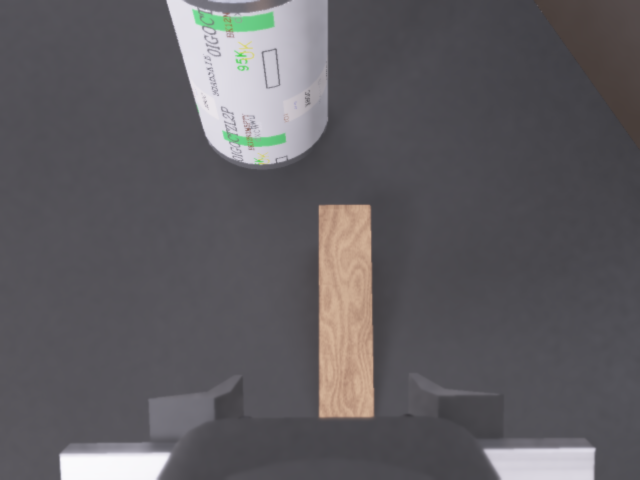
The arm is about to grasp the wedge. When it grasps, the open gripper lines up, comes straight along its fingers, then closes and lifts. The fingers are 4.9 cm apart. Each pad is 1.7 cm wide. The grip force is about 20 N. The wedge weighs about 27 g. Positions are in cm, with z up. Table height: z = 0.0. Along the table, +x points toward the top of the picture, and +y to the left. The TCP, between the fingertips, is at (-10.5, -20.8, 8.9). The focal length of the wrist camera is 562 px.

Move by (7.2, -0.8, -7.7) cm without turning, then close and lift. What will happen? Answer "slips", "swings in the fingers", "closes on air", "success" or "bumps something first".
success

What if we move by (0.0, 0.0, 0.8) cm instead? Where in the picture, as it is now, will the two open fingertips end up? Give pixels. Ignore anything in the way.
(239, 394) and (412, 392)

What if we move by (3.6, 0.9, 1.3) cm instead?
(216, 274) and (374, 272)

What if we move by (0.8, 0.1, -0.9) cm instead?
(247, 383) and (401, 381)

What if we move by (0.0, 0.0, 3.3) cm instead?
(226, 369) and (425, 366)
